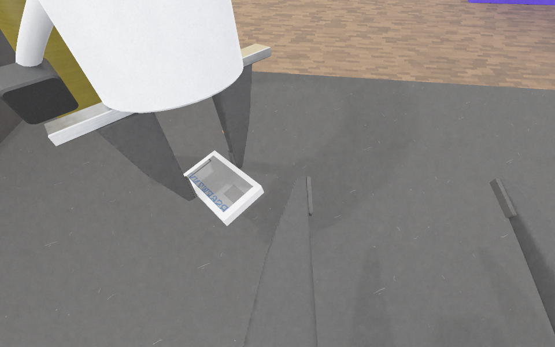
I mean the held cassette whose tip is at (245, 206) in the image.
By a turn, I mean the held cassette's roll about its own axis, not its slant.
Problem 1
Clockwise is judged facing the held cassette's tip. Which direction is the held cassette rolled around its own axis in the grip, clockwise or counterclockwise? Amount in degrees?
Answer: Counterclockwise, 9°
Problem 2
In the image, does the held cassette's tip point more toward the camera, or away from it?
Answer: Toward
